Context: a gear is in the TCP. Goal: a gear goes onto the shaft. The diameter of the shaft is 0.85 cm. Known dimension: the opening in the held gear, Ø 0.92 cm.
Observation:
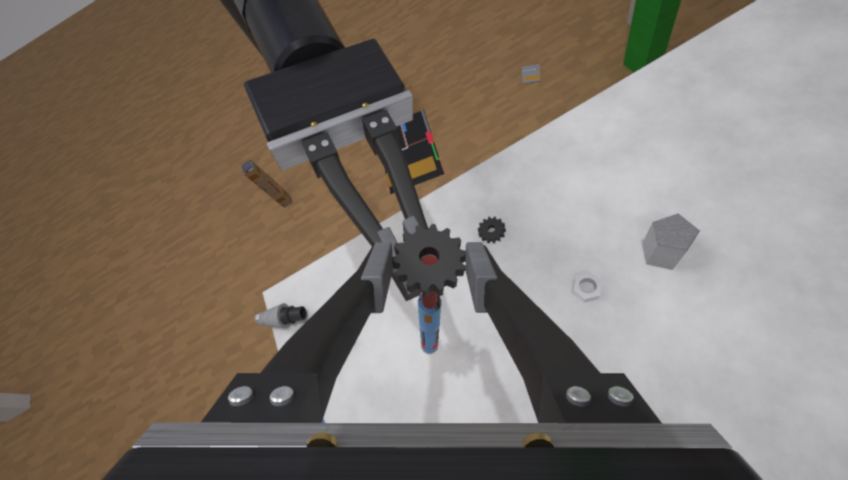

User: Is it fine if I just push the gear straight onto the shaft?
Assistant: Yes. It's lined up and straight, so push it straight on.
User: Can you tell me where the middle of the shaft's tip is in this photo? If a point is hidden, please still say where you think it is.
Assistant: (429, 263)
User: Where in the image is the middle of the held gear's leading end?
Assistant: (429, 263)
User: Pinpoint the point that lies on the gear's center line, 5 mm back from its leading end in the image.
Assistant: (429, 258)
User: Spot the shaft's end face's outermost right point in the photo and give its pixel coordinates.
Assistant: (438, 263)
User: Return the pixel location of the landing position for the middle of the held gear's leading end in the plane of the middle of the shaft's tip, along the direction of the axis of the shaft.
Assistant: (429, 263)
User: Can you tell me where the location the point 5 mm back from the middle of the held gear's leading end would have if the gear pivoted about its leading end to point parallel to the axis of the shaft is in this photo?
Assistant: (429, 258)
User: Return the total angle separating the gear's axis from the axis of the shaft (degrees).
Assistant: 0°
